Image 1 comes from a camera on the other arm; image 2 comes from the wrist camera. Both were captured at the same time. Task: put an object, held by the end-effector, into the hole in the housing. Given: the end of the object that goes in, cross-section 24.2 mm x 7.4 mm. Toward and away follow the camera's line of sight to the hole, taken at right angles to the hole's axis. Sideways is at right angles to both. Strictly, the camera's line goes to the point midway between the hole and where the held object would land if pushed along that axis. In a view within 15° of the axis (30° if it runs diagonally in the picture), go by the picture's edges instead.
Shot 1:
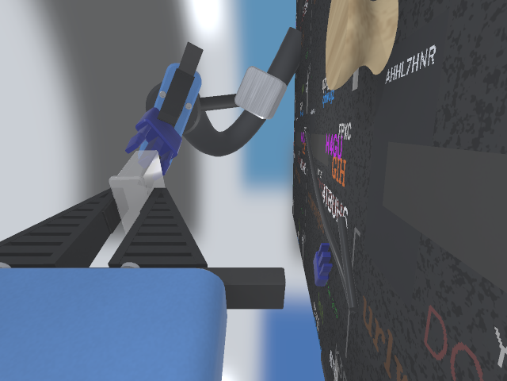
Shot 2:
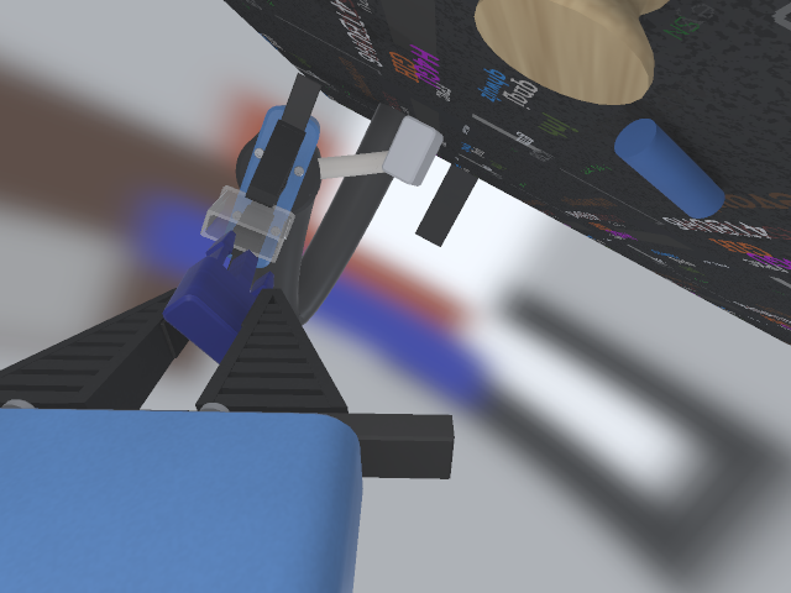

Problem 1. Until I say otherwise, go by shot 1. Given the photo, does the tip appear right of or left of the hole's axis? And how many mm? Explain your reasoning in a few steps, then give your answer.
Tip at [145, 162], hole at [152, 175]
Gap along the axis ≈ 7.0 mm
Pushed straight in, it lands at [141, 169]
Its miss has a component of 12.3 px left
Scale that way ≈ 2.13 px/mm
Offset = 12.3 / 2.13 = 5.8 mm
Final answer: Left, 5.8 mm

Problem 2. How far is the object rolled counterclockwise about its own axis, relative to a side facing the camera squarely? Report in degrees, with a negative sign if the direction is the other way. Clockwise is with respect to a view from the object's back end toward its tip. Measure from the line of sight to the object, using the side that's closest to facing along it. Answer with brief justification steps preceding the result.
Across its tip, its midline runs from [130, 146] to [160, 177]
Square to the camera, that would run from [124, 152] to [165, 172]
So it's rolled about 25° counterclockwise
Final answer: 25

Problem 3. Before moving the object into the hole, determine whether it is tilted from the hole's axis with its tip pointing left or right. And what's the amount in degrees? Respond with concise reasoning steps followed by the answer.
Tip at [145, 162]
30 mm back along its center line: [158, 139]
If it were straight, that would be at [159, 141]
The difference has a component of 2.1 px left
At about 1.76 px/mm, that's 2.1 / 1.76 = 1.2 mm
Its back end leans asin(1.2 / 30) = 2° that way, so its tip points right
Final answer: Right, 2°

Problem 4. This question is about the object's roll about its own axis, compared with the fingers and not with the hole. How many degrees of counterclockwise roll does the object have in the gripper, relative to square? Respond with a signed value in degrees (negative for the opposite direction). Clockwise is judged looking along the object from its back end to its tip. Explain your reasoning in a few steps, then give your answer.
Across its tip, its midline runs from [130, 146] to [160, 177]
Square in the fingers, that would run from [123, 154] to [166, 170]
So it's rolled about 32° counterclockwise
Final answer: 32

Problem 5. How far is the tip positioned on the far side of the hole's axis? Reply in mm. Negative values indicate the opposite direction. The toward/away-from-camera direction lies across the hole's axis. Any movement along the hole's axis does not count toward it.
-0.5

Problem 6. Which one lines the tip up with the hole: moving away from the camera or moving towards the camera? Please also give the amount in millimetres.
Away, 0.5 mm

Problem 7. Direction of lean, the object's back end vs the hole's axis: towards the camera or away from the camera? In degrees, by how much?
Towards, 2°

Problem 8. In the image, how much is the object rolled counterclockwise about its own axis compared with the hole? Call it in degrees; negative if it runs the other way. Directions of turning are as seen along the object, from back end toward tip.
-31
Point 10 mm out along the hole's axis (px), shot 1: [157, 166]
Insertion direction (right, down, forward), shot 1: [0.06, 0.52, -0.85]
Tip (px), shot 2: [245, 259]
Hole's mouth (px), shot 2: [242, 237]
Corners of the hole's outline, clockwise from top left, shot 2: [210, 213], [279, 241], [272, 259], [204, 233]
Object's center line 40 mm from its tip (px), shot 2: [224, 321]
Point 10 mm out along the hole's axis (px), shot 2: [236, 247]
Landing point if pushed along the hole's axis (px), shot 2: [249, 251]

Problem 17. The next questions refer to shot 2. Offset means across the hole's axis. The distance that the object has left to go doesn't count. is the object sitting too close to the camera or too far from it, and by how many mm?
too far from the camera, 3.9 mm

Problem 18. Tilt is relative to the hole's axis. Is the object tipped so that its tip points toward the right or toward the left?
Its tip points toward the left.

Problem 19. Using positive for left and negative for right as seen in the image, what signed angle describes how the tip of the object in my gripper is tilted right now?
3°
